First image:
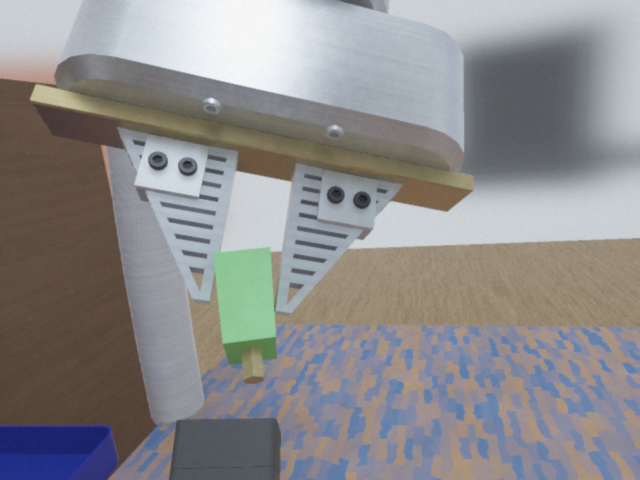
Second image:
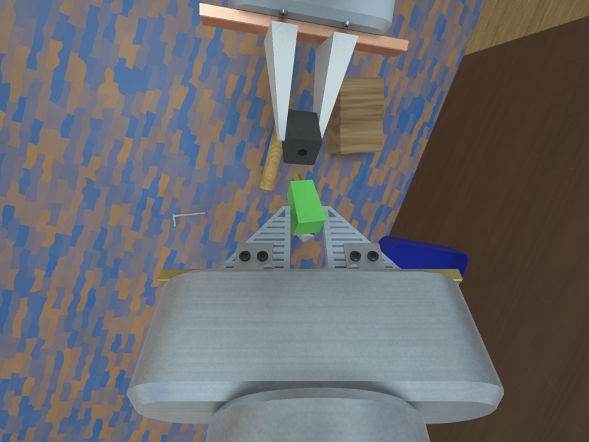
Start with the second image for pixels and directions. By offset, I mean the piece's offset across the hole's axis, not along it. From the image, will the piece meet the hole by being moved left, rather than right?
No

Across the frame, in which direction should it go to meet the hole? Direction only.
right

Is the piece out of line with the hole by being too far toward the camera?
No

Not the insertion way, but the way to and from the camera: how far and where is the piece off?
6 mm too far from the camera

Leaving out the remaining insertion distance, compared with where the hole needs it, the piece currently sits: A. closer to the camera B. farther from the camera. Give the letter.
B

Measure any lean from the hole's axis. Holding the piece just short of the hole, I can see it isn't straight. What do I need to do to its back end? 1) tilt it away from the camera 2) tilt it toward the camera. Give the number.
2

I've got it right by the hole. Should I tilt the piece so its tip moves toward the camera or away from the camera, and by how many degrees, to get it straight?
Tip away from the camera, 8.3°

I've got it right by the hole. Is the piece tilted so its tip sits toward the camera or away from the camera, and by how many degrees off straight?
Tip toward the camera, 8.3°

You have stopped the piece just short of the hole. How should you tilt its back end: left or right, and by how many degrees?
Left, 5.9°
